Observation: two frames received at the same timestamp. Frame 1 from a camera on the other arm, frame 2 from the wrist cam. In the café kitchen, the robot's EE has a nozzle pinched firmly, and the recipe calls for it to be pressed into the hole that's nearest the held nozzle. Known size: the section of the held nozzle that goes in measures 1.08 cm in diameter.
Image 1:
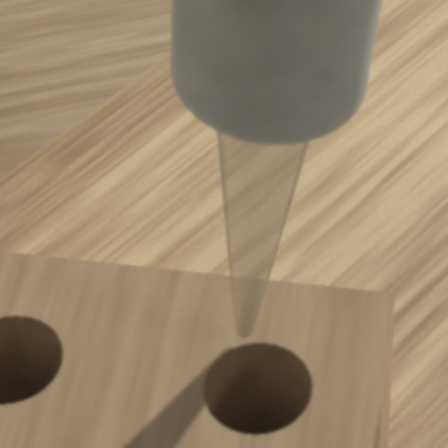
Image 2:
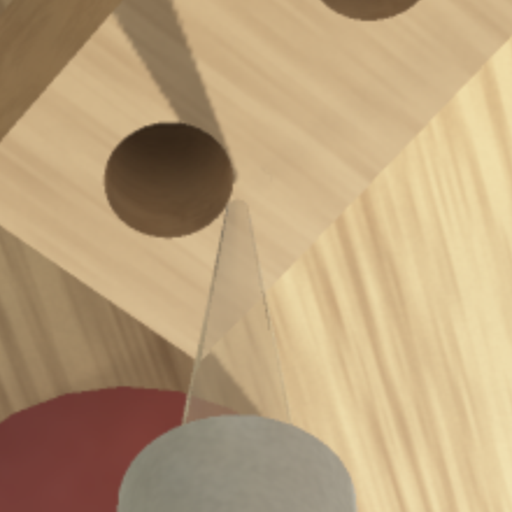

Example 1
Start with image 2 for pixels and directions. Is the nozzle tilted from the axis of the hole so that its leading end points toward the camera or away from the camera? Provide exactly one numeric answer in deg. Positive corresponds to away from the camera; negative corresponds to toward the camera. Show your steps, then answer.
If it were straight, the nozzle would be seen about 28° from end-on
It's seen about 34° from end-on
Its rear end leans 34 - 28 = 6° away from the camera, so its leading end points toward the camera
=> -6
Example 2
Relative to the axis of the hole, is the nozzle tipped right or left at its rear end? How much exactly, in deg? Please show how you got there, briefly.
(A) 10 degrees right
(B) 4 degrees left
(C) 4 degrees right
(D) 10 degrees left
Leading end at (237, 208)
30 mm back along its center line: (237, 408)
If it were straight, that would be at (259, 376)
The difference has a component of 25.1 px left
At about 12.08 px/mm, that's 25.1 / 12.08 = 2.1 mm
Its rear end leans asin(2.1 / 30) = 4° that way, so its leading end points right
=> B
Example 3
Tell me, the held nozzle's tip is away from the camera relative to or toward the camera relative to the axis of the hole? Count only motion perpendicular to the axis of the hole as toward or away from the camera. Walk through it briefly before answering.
Image 2: leading end at (237, 208), hole at (168, 180)
Image 1: leading end at (244, 330), hole at (257, 387)
Let g be the gap along the axis, d the offset away from image 2's camera, and s the offset to the right in image 2
s ≈ 6.5 mm
In image 2 it looks 3.1 mm out along the axis: 0.45 g + 0.89 d - 0.04 s = 3.1
In image 1 it looks -0.9 mm across the axis (right is positive): 0.87 d - 0.5 s = -0.9
Solving: g = 2.1 mm, d = 2.7 mm
=> Away
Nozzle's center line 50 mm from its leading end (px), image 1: (276, 1)
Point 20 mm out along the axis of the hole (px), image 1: (246, 283)
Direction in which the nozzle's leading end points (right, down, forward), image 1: [-0.10, 0.57, 0.81]
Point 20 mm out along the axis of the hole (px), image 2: (174, 282)
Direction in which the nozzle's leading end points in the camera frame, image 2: [0.00, -0.50, 0.87]
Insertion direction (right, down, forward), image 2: [-0.06, -0.41, 0.91]
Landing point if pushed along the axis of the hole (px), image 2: (236, 198)
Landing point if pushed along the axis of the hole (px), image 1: (245, 340)
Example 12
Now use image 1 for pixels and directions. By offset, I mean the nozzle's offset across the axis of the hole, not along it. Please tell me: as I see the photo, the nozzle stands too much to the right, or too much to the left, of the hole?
Too much to the left
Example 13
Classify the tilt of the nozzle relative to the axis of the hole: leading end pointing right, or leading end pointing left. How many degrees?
Left, 7 degrees
